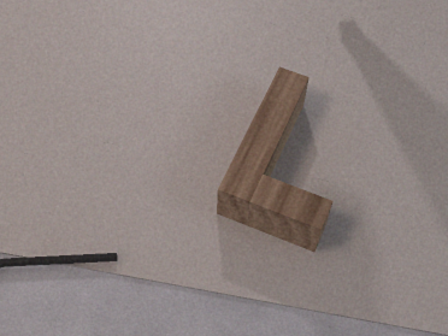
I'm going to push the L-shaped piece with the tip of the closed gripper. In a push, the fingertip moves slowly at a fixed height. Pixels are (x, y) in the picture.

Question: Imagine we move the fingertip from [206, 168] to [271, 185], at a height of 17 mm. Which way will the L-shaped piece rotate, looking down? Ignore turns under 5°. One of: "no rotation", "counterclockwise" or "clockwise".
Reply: counterclockwise
